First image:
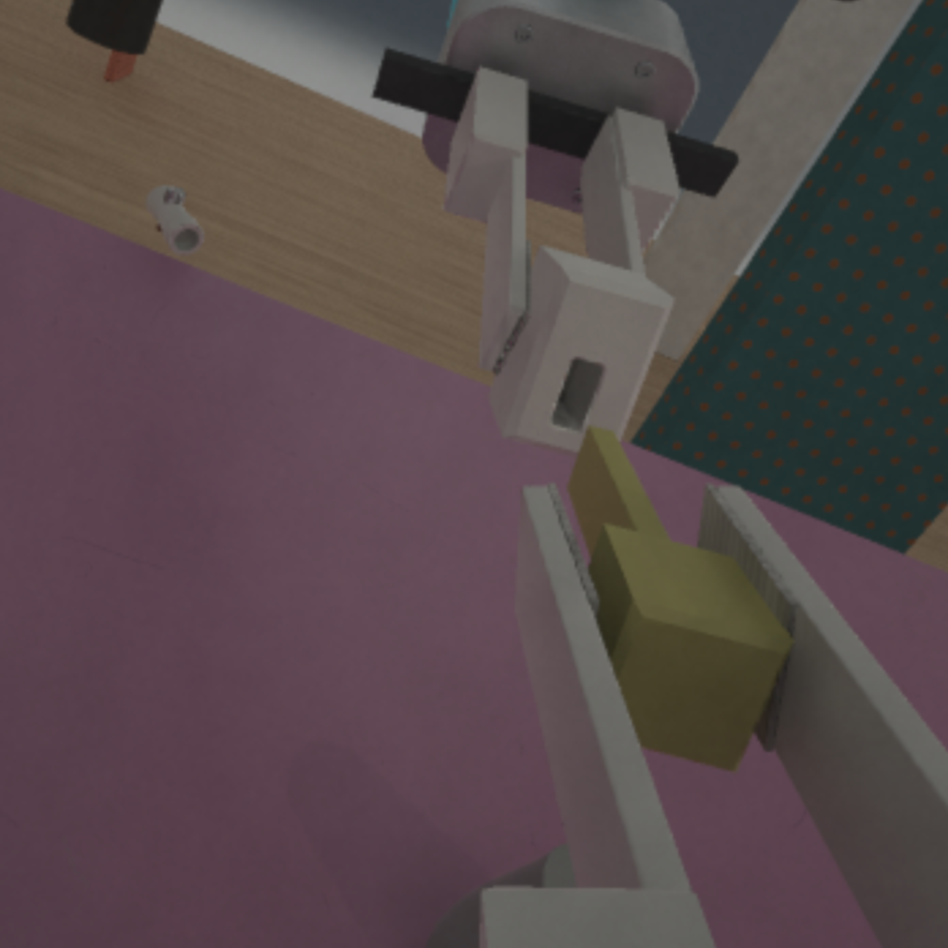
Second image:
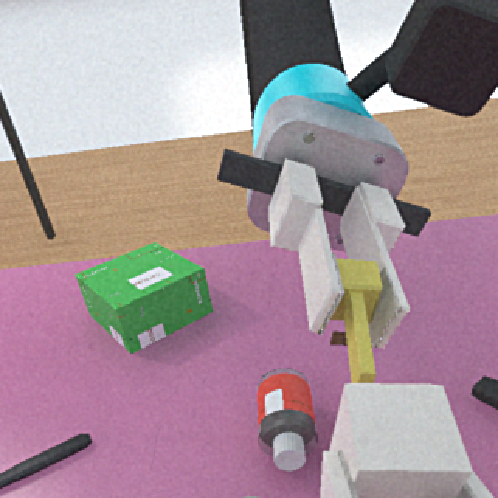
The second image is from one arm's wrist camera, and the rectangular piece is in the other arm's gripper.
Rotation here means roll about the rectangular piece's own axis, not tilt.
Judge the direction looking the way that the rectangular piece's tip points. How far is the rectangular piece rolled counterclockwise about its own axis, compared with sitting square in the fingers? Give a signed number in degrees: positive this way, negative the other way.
-14.4
